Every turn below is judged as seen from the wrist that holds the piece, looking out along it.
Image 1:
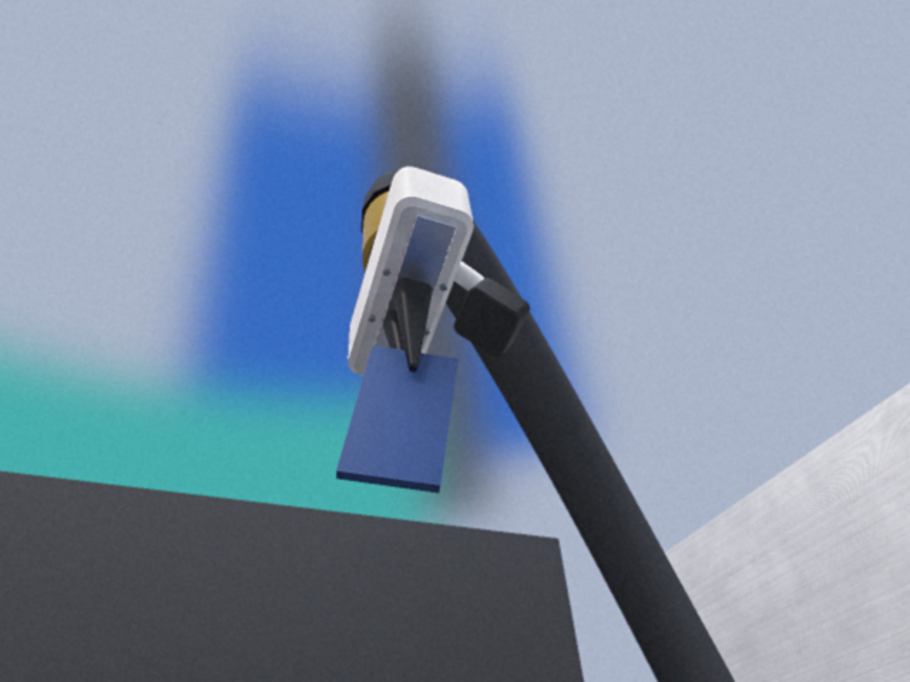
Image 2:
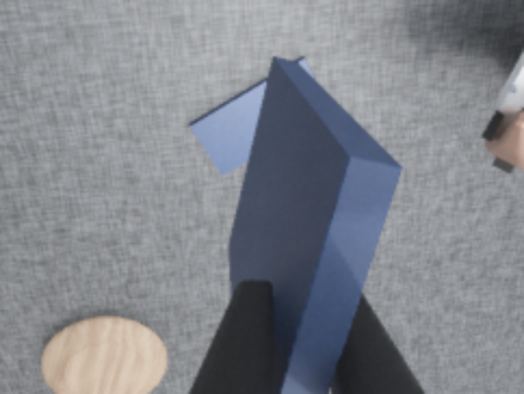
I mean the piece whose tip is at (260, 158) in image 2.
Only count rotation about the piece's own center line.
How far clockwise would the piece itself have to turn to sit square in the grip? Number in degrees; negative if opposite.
-11
